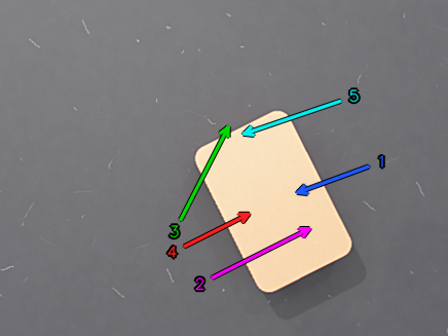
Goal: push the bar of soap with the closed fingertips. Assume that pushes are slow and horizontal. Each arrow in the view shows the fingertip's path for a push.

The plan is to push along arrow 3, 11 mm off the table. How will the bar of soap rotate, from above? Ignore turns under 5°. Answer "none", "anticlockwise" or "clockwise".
clockwise
